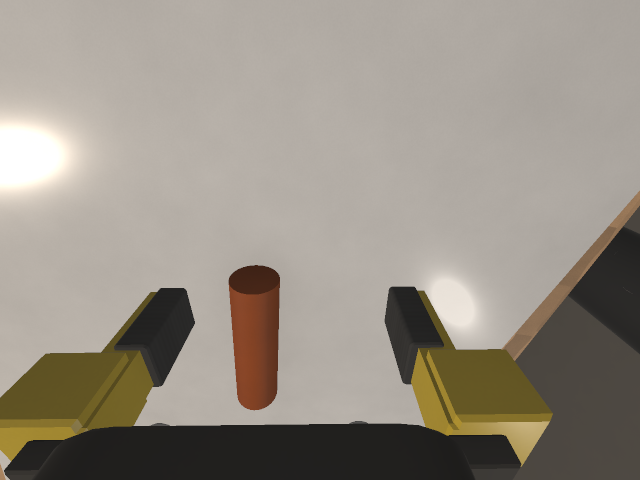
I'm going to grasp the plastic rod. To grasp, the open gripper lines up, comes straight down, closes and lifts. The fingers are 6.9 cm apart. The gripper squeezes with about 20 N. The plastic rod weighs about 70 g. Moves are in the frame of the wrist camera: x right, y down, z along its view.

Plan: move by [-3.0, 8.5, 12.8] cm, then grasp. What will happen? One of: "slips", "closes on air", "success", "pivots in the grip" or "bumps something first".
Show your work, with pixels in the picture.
Open fingertips: [226, 375] and [312, 374]
Their height above the table: 0.5 cm
Way in: clear.
The fingers overlap it by 2.5 cm from their tips.
Width at the pads: 3.0 cm
Once gripped, the pads press on it head-on.
Weight: about 70 g
Center of mass: [256, 341], 5.0 cm horizontally from the middle of where it's gripped
The pads can hold that.
Answer: success
